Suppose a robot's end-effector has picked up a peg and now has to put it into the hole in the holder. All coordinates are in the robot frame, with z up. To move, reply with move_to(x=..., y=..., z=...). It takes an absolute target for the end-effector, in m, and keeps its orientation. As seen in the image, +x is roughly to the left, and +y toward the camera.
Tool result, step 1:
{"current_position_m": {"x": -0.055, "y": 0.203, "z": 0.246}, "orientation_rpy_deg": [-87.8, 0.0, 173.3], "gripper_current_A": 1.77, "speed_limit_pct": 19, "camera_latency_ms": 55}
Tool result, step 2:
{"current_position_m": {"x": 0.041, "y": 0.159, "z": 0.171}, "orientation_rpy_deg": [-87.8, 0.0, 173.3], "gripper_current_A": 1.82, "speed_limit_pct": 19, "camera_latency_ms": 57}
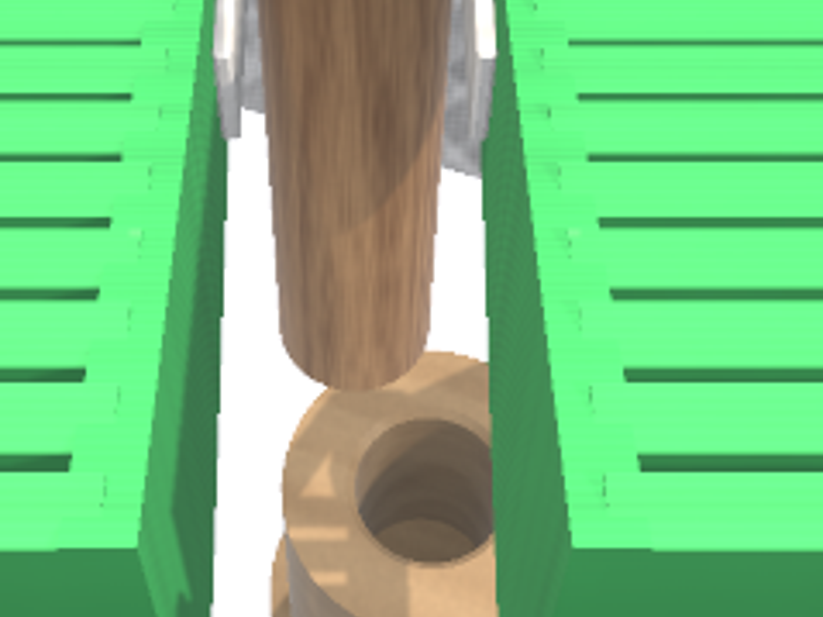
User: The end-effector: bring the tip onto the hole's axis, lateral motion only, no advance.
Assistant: move_to(x=0.034, y=0.160, z=0.171)

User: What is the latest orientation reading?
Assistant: [-87.8, 0.0, 173.3]

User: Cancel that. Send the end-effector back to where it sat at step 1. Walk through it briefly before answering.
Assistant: Now at {"x": 0.041, "y": 0.159, "z": 0.171}
Move by {"x": -0.096, "y": 0.044, "z": 0.075}
x: 0.041 - 0.096 = -0.055
y: 0.159 + 0.044 = 0.203
z: 0.171 + 0.075 = 0.246
Final answer: move_to(x=-0.055, y=0.203, z=0.246)
